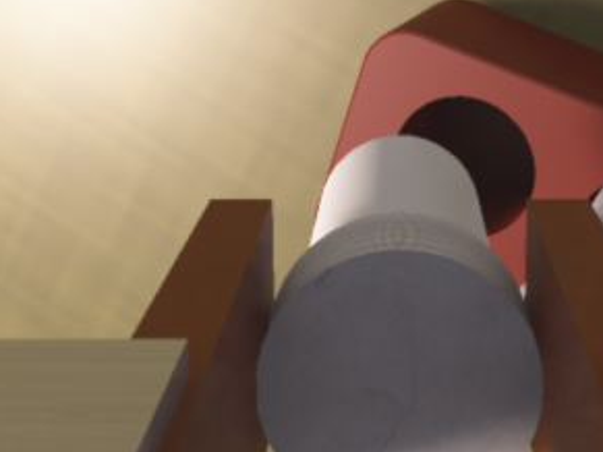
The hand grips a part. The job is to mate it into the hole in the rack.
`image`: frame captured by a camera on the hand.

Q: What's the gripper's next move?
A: Tilt the part's tail end 18° to the left and 5° toward the bottom of the picture, pivoting on its tip. Move the part 1.3 mm to the left and 4.5 mm toward the bottom of the picture. Then slide it straight in.
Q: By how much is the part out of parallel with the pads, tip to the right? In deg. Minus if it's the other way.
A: 0
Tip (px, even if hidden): (399, 211)
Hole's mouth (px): (462, 168)
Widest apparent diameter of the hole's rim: 149 px
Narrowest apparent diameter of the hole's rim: 137 px
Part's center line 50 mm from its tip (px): (399, 326)
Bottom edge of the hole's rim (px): (461, 238)
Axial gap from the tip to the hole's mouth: 36.6 mm
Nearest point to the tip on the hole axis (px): (390, 241)
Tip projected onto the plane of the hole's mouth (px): (470, 142)
